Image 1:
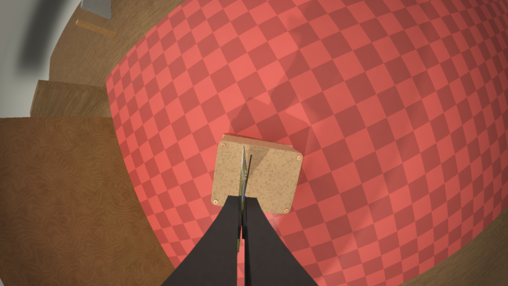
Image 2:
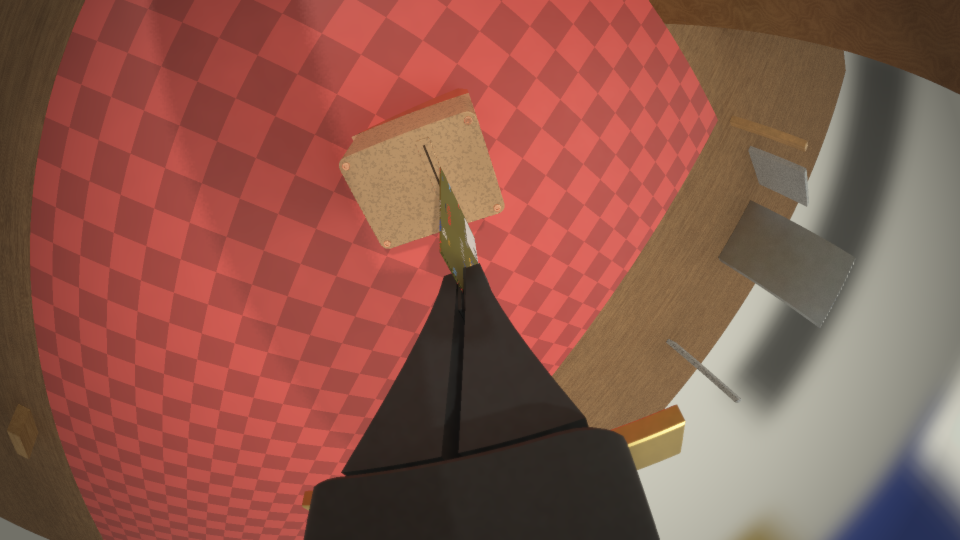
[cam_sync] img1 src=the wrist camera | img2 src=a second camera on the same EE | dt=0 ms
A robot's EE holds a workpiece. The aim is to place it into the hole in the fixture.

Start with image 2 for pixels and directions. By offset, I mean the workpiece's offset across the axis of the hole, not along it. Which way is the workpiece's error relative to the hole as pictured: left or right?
Right

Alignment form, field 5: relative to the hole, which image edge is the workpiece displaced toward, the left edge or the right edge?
Right edge

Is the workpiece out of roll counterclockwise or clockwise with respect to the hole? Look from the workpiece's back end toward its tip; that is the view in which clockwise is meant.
Counterclockwise

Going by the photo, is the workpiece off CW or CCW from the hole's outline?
It's off 4° CCW.

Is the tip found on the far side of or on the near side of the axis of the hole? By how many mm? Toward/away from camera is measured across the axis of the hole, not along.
Far side, 7.9 mm

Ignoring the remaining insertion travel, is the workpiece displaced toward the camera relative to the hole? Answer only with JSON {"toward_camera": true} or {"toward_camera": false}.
{"toward_camera": false}
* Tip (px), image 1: [241, 172]
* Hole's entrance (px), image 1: [247, 179]
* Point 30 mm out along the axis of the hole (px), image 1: [248, 189]
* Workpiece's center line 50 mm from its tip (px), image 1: [241, 192]
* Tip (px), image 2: [457, 203]
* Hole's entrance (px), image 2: [438, 182]
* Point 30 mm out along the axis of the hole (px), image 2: [438, 204]
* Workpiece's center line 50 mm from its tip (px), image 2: [462, 250]
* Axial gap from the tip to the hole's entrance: 16.1 mm
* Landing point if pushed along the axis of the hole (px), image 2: [456, 192]
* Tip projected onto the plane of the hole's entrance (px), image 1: [240, 168]
